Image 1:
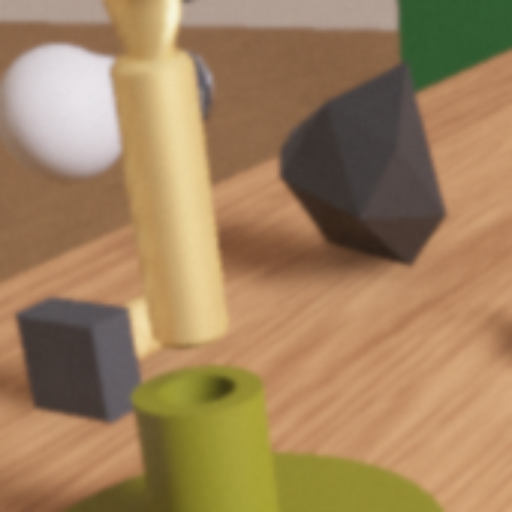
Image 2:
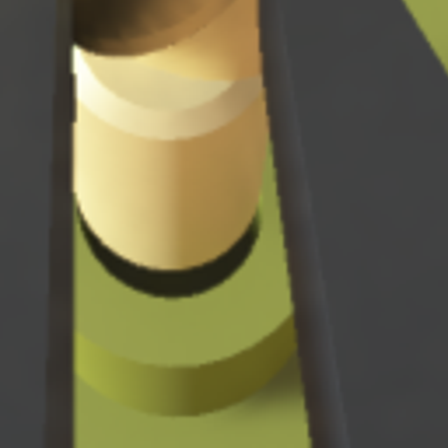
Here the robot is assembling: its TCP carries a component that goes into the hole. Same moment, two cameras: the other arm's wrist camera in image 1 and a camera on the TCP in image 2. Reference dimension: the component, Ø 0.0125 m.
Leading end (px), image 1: (190, 338)
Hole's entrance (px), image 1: (197, 389)
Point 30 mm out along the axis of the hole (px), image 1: (171, 208)
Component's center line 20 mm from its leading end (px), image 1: (172, 215)
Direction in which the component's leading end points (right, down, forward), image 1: [0.07, 0.86, 0.51]
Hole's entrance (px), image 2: (169, 202)
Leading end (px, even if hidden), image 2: (167, 176)
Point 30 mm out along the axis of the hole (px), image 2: (165, 109)
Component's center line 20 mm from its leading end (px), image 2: (166, 111)
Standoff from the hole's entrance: 9.0 mm
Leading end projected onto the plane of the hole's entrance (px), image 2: (168, 201)
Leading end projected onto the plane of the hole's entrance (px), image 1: (197, 389)
